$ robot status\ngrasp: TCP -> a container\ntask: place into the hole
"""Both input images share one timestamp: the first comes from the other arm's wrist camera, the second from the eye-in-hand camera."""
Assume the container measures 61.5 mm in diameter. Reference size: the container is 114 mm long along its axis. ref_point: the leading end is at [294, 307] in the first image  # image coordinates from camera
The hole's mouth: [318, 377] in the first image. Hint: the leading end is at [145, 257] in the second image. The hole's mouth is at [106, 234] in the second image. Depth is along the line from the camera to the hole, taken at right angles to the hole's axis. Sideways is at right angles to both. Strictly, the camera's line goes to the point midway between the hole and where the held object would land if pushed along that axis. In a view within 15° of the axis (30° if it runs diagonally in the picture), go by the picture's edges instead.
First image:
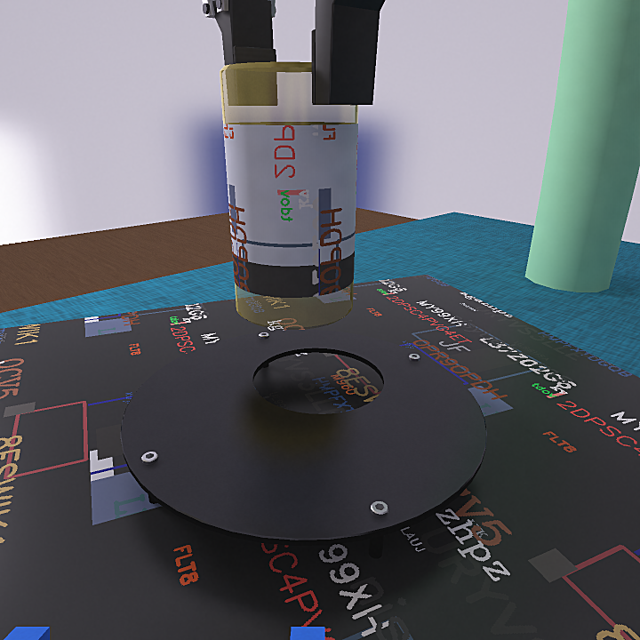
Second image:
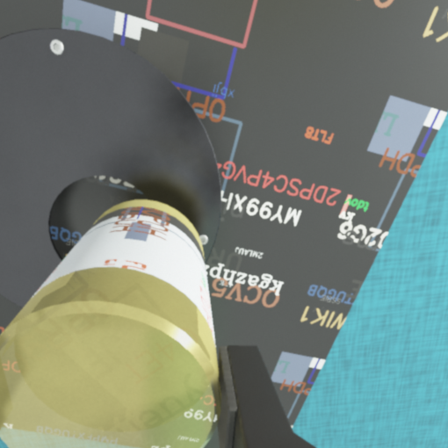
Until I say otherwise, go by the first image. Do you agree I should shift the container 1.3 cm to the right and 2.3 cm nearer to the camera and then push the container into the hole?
Yes. It's already straight, so go ahead.
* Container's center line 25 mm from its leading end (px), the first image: [293, 262]
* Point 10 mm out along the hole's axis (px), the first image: [318, 359]
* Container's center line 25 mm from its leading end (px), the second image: [140, 276]
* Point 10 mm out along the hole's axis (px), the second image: [102, 239]
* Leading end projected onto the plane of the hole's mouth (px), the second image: [150, 240]
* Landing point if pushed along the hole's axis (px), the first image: [294, 356]
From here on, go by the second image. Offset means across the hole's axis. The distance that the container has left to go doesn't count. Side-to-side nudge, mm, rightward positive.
-25 mm
